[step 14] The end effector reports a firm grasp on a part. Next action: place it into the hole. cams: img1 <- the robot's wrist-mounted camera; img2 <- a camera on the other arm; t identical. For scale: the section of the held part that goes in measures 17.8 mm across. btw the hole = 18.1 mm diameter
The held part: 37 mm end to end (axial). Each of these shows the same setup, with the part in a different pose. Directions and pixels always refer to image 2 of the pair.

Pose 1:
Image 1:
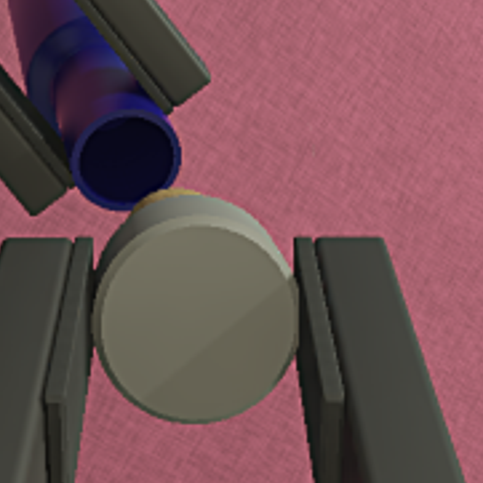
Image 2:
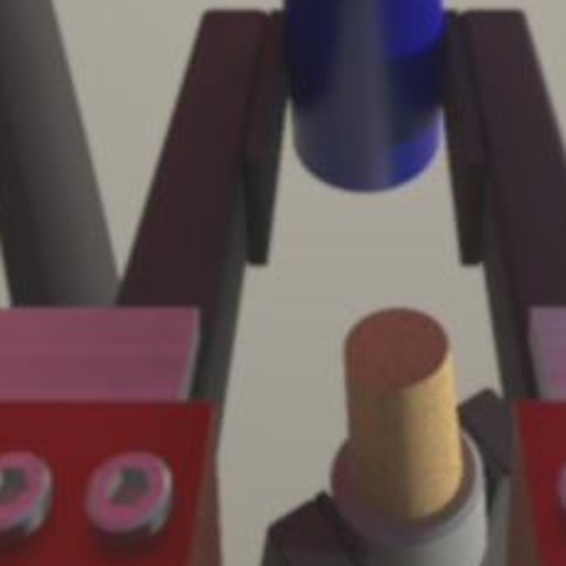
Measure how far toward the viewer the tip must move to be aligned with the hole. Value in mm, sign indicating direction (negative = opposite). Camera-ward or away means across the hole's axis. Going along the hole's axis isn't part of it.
-4

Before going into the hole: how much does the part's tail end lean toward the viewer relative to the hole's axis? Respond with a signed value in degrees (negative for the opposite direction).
16
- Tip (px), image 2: (395, 345)
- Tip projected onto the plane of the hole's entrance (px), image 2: (394, 156)
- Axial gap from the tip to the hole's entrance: 42 mm

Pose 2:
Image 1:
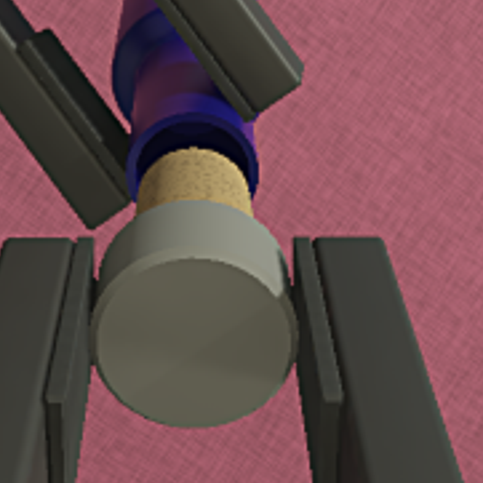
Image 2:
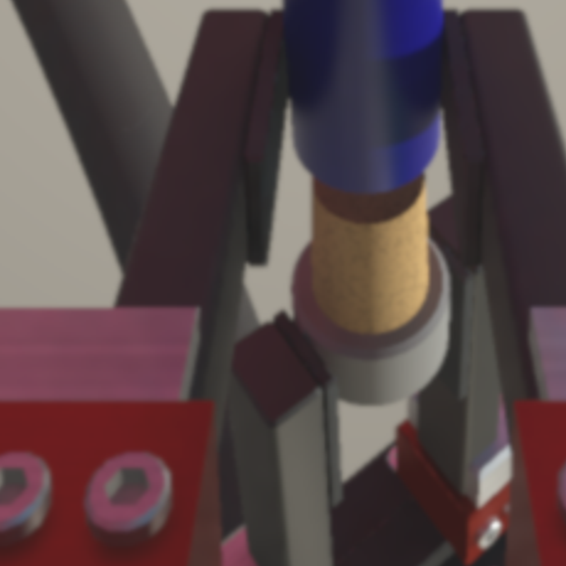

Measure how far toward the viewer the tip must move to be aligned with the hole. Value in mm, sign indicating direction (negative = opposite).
0

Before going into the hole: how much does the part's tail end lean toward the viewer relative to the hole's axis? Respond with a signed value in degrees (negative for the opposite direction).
0
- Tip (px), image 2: (368, 175)
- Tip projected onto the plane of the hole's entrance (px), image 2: (366, 131)
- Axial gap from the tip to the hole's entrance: 9 mm
